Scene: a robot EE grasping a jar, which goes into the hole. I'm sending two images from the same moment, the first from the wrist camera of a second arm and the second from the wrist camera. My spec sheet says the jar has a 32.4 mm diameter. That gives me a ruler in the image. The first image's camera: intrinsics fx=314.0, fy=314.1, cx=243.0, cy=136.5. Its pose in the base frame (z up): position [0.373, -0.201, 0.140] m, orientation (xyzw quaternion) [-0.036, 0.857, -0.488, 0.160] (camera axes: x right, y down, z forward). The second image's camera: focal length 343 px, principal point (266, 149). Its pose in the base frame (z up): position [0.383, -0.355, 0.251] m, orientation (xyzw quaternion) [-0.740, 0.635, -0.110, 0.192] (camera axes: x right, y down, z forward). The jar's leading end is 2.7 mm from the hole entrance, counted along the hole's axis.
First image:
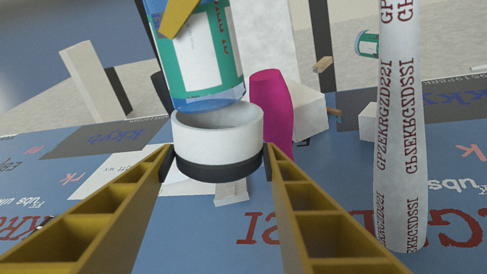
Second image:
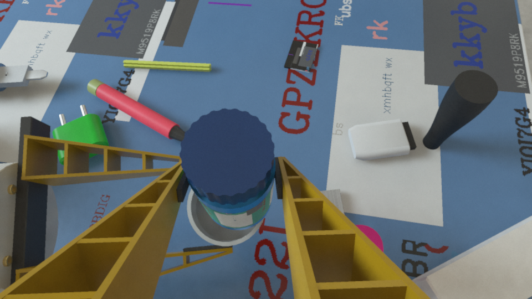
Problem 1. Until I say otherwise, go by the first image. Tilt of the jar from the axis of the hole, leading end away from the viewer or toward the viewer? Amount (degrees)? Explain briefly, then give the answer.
If it were straight, the jar would be seen about 71° from end-on
It's seen about 74° from end-on
Its back end leans 74 - 71 = 3° away from the viewer, so its leading end points toward the viewer
Answer: Toward, 3°

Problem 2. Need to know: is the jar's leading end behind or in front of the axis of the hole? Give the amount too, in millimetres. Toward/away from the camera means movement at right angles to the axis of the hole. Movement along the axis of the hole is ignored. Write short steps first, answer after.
Leading end at (211, 101), hole at (217, 112)
Gap along the axis ≈ 2.7 mm
Pushed straight in, it lands at (211, 107)
Its miss has a component of 5.3 px away from the viewer
Scale that way ≈ 0.79 px/mm
Offset = 5.3 / 0.79 = 6.7 mm
Answer: Behind, 6.7 mm

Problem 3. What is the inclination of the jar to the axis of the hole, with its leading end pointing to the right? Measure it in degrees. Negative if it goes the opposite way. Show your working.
Leading end at (211, 101)
30 mm back along its center line: (194, 31)
If it were straight, that would be at (207, 30)
The difference has a component of 13.2 px to the left
At about 2.52 px/mm, that's 13.2 / 2.52 = 5.2 mm
Its back end leans asin(5.2 / 30) = 10° that way, so its leading end points to the right
Answer: +10
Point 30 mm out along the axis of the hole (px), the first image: (214, 39)
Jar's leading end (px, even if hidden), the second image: (238, 197)
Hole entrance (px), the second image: (226, 205)
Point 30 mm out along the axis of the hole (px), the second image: (218, 201)
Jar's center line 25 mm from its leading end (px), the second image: (235, 182)
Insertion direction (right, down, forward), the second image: [-0.01, 0.21, 0.98]
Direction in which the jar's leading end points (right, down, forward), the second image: [-0.01, 0.38, 0.92]
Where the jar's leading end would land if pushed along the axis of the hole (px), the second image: (239, 197)

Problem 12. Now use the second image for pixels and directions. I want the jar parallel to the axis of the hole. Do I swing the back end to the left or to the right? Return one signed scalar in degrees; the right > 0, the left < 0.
0
